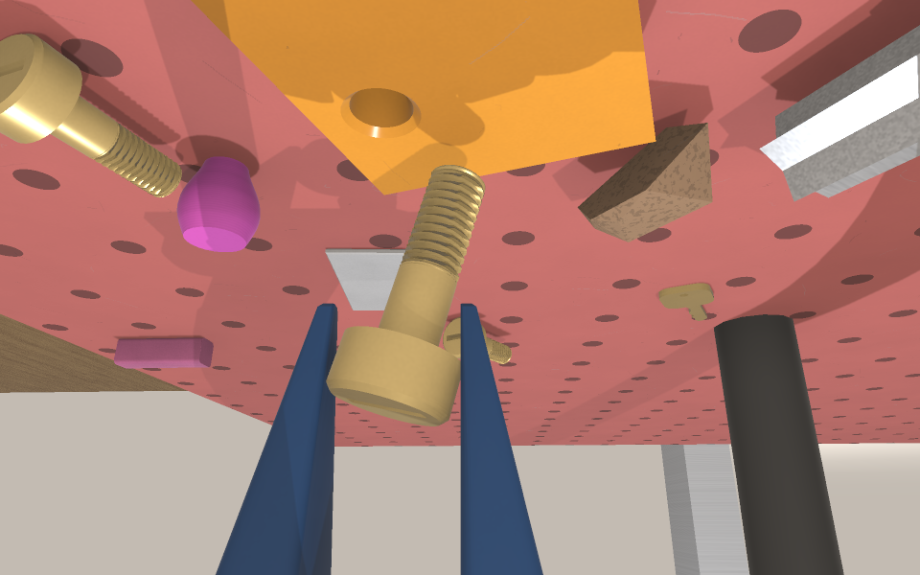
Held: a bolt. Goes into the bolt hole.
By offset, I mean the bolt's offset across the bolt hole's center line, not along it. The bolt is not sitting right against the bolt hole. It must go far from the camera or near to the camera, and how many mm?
Near to the camera, by 7.4 mm.
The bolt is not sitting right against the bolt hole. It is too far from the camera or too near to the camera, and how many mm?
Too far from the camera, by 7.4 mm.
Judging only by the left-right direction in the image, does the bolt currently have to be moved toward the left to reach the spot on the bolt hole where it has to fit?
Yes
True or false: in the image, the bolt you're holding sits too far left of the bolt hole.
False
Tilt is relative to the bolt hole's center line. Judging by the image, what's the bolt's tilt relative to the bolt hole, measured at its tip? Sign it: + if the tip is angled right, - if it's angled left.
15°
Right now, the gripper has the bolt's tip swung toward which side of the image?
Right
